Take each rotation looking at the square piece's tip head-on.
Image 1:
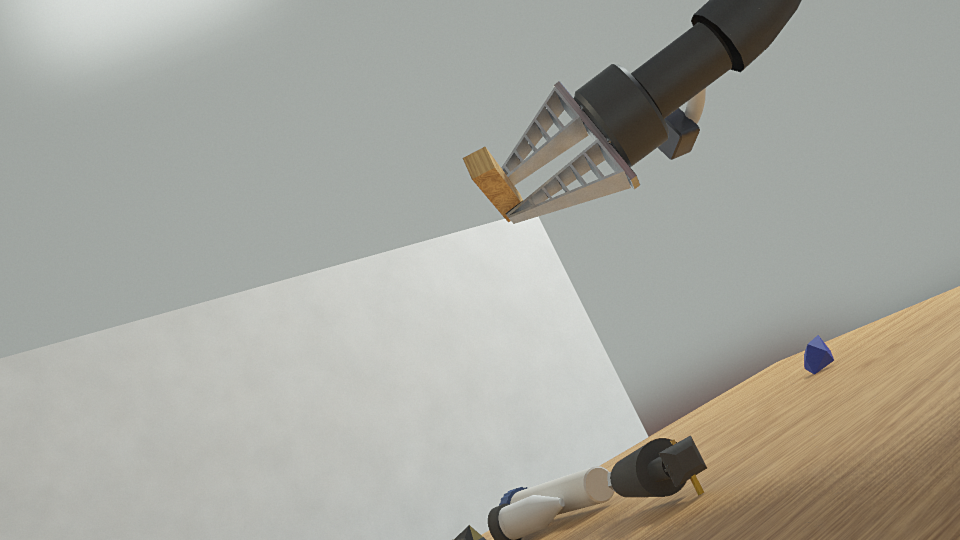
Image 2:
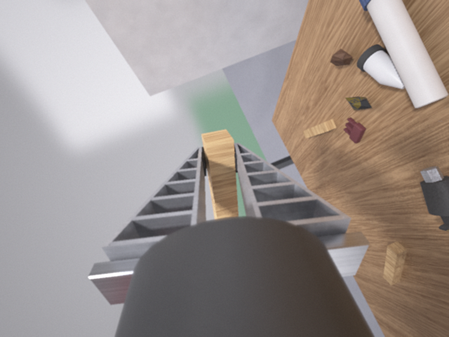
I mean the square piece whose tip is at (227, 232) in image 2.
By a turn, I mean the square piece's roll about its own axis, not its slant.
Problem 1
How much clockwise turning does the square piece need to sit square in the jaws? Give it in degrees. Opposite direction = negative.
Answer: -11
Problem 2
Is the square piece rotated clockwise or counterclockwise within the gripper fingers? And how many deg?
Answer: clockwise, 11°
